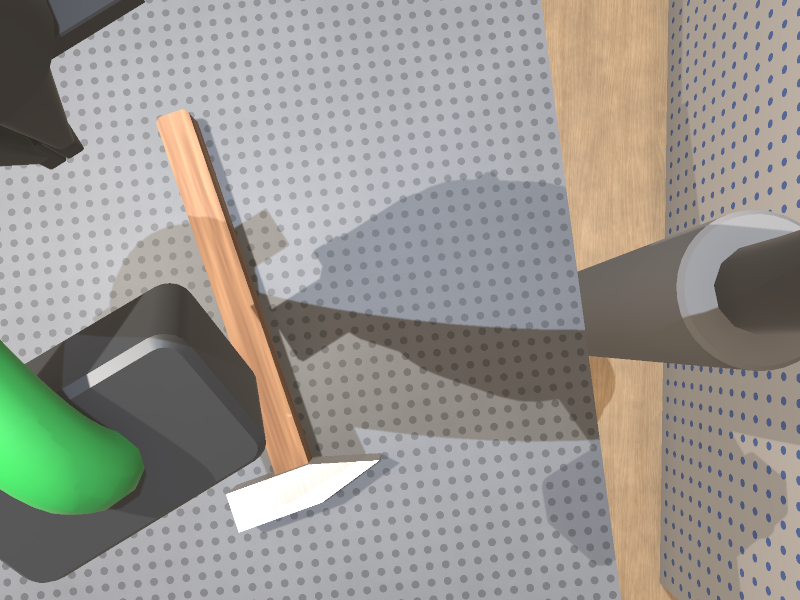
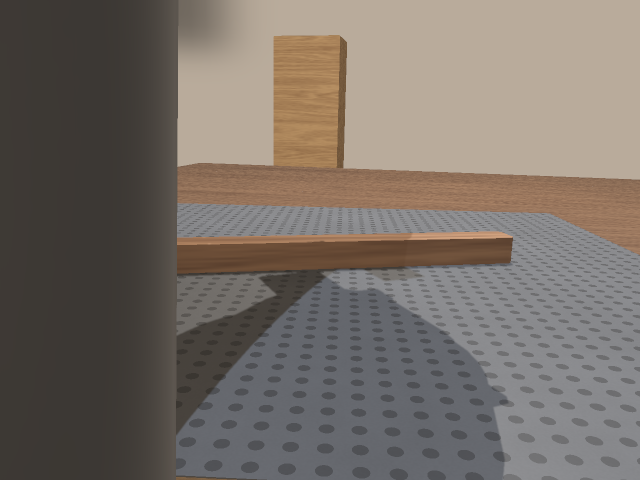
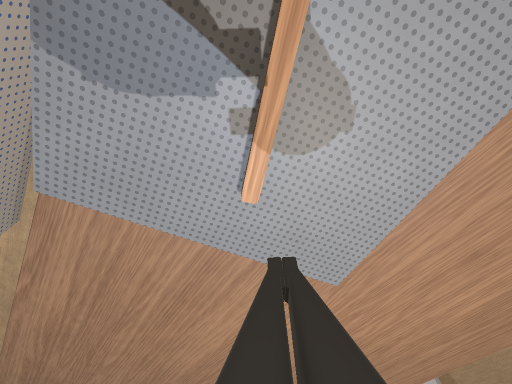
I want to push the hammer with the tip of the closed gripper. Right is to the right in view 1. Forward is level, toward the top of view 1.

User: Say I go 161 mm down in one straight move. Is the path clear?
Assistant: No
